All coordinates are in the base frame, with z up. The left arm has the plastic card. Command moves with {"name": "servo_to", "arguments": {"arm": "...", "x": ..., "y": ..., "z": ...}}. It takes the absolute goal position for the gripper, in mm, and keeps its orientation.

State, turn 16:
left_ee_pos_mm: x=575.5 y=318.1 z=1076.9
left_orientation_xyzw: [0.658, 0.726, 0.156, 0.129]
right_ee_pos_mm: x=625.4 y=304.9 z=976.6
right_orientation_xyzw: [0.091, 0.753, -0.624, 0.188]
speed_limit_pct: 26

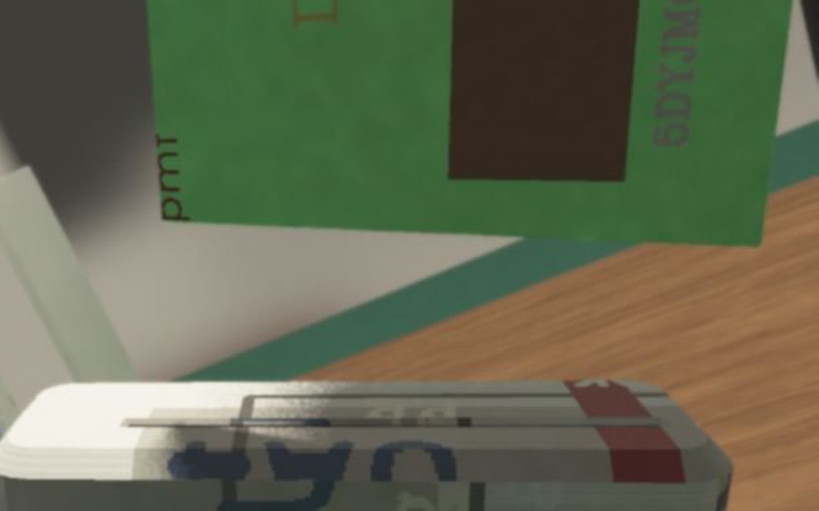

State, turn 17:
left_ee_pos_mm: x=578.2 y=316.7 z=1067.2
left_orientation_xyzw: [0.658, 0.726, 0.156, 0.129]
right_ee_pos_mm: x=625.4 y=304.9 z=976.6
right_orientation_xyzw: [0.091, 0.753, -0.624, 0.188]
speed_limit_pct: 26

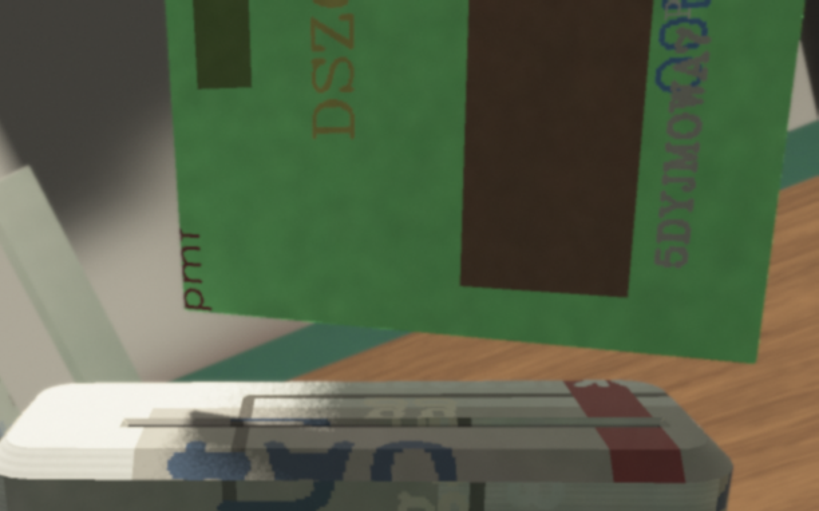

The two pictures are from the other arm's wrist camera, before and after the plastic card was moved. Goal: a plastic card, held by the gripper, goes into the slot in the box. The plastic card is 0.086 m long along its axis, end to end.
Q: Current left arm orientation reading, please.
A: [0.658, 0.726, 0.156, 0.129]
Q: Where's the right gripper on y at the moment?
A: 304.9
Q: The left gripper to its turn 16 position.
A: {"name": "servo_to", "arguments": {"arm": "left", "x": 575.5, "y": 318.1, "z": 1076.9}}
